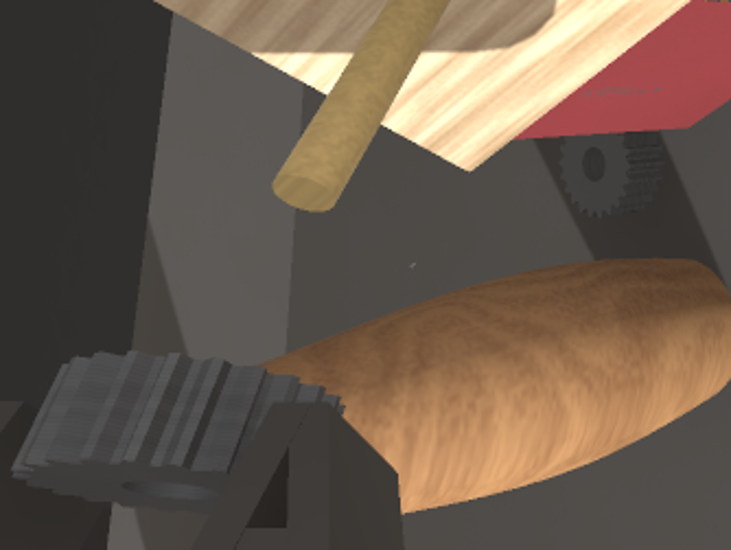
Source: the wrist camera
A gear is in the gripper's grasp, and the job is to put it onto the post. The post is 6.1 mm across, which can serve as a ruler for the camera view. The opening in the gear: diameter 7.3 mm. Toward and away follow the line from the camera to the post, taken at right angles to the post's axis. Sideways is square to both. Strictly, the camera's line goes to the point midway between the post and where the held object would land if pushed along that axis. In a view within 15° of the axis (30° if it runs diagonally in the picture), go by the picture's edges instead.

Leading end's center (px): (210, 391)
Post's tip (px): (303, 193)
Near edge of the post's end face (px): (312, 179)
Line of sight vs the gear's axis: 76 deg
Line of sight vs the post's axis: 59 deg
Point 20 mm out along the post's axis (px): (202, 363)
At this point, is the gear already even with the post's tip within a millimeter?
No
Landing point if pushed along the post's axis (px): (316, 208)
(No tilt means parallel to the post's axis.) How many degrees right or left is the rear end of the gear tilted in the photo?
8° right.
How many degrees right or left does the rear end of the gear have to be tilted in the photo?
8° left.
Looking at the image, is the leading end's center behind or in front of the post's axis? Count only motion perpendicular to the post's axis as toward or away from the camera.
Behind
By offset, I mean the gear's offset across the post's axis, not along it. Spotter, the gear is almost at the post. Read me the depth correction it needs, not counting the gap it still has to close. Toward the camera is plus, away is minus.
+1.8 mm
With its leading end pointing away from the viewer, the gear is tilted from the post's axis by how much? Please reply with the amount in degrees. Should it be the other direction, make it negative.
-8
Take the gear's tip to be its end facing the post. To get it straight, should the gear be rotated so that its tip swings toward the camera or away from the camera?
Away from the camera
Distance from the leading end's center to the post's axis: 2.6 mm
